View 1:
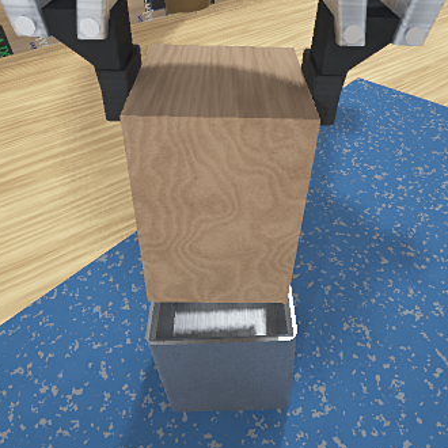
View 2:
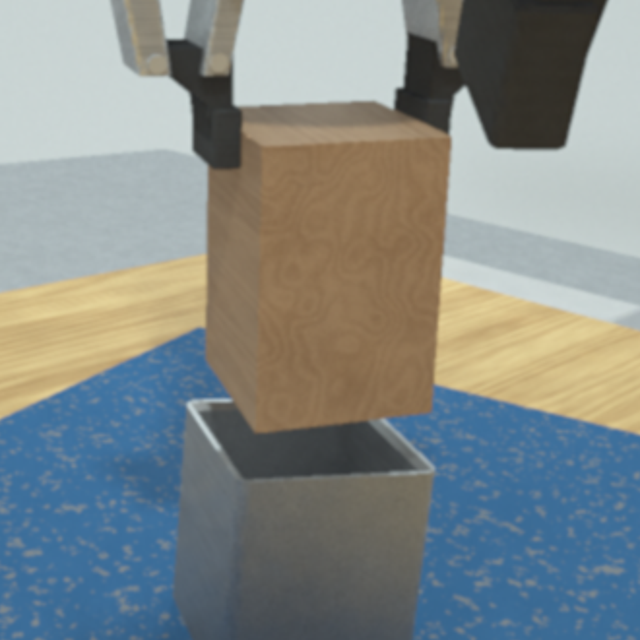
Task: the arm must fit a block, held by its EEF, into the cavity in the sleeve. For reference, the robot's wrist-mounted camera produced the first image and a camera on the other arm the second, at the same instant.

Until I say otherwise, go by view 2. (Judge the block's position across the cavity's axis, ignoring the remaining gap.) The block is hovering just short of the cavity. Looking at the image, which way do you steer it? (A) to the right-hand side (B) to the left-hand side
B
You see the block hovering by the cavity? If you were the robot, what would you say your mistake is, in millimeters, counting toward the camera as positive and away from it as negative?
+2 mm
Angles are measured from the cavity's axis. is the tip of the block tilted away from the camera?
yes
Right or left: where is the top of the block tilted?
left
